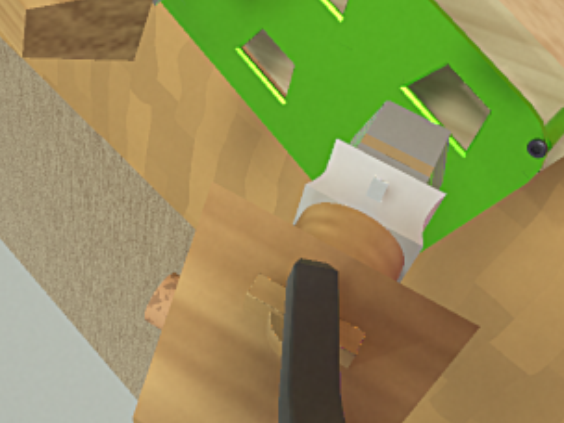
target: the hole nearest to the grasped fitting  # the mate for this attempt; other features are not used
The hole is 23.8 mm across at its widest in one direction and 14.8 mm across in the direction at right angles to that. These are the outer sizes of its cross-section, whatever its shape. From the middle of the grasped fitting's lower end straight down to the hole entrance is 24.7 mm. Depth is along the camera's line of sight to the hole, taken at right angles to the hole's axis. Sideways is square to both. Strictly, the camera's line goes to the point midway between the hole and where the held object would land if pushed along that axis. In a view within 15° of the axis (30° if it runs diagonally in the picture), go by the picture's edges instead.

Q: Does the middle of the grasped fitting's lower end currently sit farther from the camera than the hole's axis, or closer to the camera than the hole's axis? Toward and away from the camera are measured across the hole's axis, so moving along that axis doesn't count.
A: Closer
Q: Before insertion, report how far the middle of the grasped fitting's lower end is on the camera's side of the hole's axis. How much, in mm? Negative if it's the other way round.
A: 5
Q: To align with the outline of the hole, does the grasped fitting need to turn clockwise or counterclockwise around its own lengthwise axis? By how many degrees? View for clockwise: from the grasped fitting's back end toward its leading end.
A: Clockwise, 15 degrees
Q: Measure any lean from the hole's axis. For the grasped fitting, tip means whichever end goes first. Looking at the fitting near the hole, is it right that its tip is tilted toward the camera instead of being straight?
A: No
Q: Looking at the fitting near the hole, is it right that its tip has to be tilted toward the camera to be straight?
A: Yes
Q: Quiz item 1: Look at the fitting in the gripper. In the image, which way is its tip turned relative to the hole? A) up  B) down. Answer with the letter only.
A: A
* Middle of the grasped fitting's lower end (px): (409, 135)
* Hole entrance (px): (449, 105)
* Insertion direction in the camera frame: [0.63, -0.43, 0.64]
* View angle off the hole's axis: 37 degrees
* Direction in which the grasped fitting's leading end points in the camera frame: [0.43, -0.61, 0.66]
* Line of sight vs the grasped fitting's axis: 43 degrees
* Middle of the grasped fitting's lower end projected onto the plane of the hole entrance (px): (461, 95)
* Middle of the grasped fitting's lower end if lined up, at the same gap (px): (397, 146)
